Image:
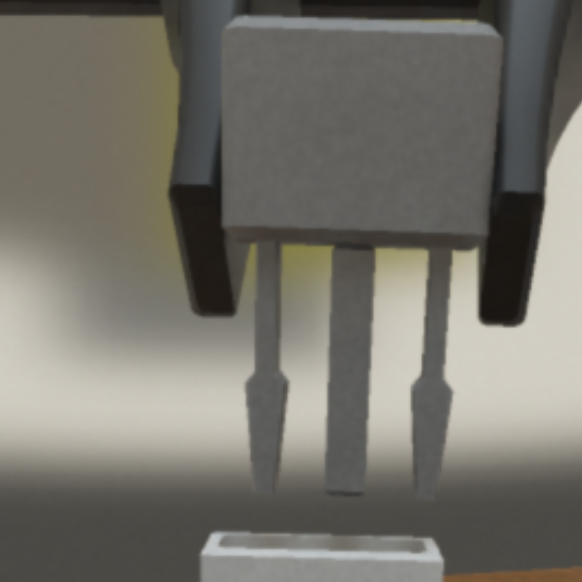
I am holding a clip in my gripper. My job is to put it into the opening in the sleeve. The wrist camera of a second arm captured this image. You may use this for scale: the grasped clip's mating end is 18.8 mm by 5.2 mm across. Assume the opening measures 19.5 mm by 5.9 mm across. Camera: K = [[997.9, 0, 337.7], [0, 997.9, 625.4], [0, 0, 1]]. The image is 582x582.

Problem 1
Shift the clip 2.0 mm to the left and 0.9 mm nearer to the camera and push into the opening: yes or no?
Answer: No. Turn the clip 2° anticlockwise, as seen from its rear end. Then make that move, and push it straight in.

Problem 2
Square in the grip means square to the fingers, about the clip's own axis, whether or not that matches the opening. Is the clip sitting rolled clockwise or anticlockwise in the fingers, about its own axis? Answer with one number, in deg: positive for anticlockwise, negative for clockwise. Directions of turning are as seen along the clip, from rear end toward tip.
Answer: 3
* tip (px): (345, 491)
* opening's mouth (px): (322, 543)
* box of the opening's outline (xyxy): [216, 534, 428, 553]
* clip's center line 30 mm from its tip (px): (358, 143)
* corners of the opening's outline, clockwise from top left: (223, 534), (422, 539), (428, 553), (216, 547)
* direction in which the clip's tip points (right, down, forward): [-0.04, 0.95, 0.31]
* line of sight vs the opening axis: 77°
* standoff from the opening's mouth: 4.9 mm
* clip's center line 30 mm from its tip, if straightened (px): (356, 143)
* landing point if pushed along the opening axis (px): (343, 542)
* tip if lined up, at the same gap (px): (324, 492)
